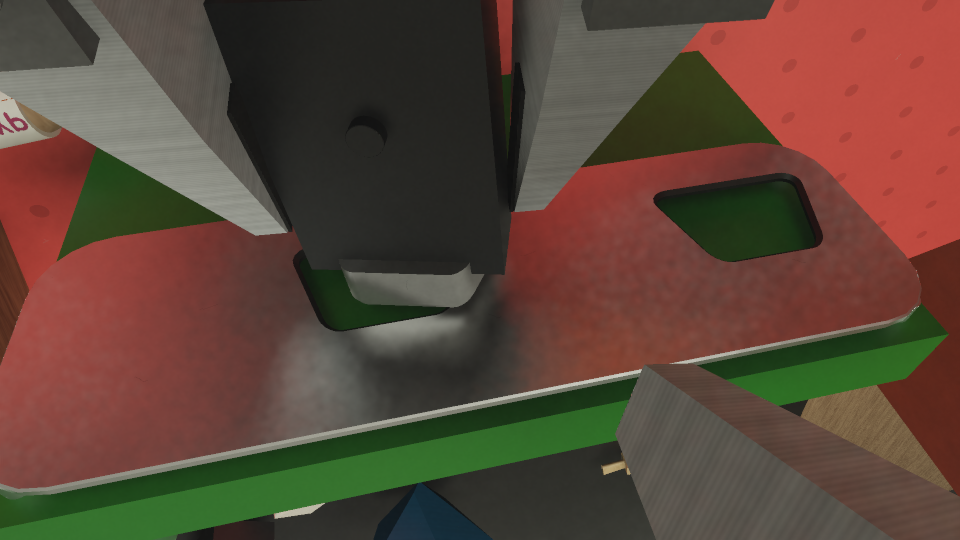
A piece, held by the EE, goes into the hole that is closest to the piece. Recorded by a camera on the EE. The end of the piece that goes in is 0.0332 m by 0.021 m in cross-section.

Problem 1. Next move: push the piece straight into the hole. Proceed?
No. Swing the piece's rear end 4° right, pivoting on its tip. Twist it 18° counterclockwise, as seen from its rear end. Shift the piece 7.2 mm left. Then push it straight in.
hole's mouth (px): (384, 276)
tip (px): (419, 266)
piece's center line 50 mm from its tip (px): (360, 21)
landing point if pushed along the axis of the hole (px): (420, 270)
